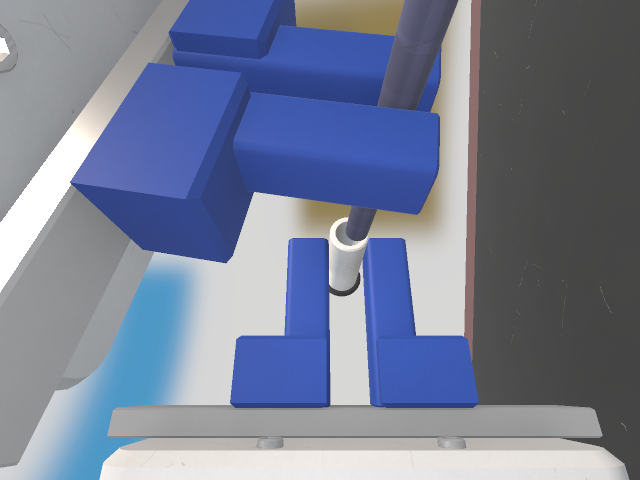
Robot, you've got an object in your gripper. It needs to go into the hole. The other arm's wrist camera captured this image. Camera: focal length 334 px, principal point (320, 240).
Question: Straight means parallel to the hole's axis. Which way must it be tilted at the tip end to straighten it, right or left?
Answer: right

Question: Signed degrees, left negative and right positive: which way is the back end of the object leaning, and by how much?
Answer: +3°

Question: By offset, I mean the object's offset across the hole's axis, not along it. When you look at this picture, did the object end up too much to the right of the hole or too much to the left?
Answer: right
